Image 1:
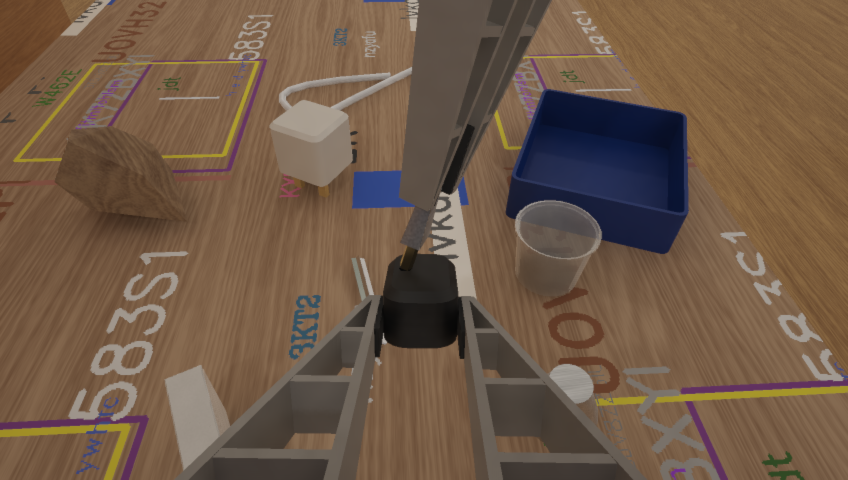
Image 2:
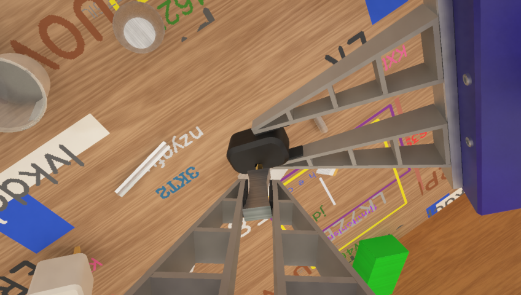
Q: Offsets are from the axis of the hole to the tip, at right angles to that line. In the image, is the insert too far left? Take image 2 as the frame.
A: No
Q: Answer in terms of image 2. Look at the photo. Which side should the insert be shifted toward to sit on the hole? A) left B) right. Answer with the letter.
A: A
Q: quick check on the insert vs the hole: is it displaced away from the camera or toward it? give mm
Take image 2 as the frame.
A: toward the camera, 0.6 mm
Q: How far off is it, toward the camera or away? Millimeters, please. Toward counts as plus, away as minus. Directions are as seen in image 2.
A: +0.6 mm
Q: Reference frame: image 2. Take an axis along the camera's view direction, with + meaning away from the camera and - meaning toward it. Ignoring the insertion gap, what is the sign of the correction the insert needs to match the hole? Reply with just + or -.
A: +
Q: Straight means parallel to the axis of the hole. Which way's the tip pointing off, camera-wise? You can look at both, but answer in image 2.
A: Away from the camera.
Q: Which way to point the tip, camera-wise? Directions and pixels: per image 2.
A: Toward the camera.
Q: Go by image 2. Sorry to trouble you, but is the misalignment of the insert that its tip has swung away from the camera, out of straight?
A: Yes
